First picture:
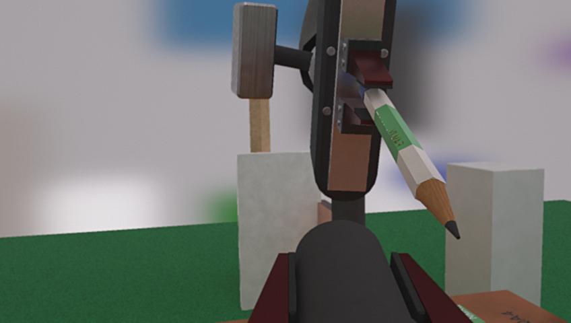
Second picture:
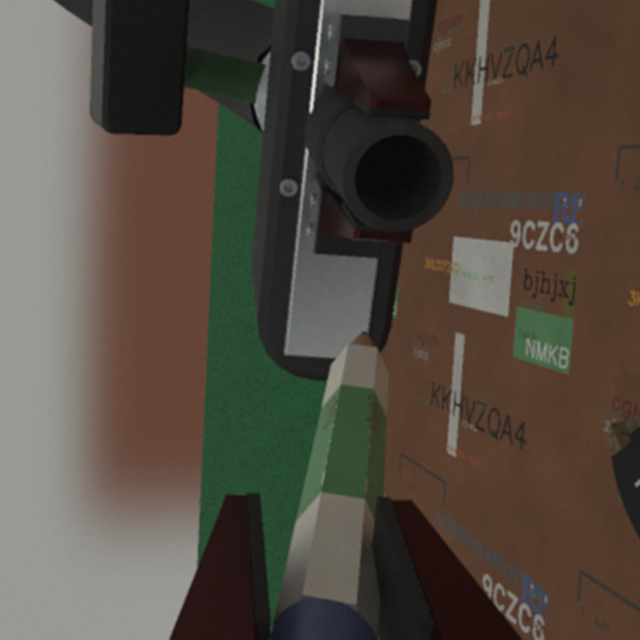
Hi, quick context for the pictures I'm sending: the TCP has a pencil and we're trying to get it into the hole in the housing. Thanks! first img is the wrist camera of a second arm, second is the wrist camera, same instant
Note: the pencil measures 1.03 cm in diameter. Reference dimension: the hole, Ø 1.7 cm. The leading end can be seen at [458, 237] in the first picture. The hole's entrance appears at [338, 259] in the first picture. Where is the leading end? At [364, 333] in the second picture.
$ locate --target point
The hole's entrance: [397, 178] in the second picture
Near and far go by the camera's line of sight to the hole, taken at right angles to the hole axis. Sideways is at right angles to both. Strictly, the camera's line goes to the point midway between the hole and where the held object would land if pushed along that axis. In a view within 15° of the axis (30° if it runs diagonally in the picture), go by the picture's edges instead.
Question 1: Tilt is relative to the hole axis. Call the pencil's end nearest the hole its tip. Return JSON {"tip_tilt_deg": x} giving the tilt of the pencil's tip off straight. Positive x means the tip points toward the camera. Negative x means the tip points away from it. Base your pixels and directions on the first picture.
{"tip_tilt_deg": -10.9}
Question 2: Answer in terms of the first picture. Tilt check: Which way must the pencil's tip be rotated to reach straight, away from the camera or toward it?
The tip must be rotated 10.9° toward the camera.
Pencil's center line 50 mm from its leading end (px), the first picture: [404, 148]
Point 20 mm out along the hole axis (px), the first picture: [330, 223]
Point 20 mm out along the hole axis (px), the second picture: [419, 199]
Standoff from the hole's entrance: 4.6 mm
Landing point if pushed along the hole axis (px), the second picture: [360, 325]
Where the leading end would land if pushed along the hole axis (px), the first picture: [465, 246]
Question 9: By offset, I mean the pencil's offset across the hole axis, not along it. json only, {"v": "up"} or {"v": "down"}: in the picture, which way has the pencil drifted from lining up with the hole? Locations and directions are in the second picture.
{"v": "down"}
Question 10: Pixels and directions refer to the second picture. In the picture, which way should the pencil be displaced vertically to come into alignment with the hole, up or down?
Up
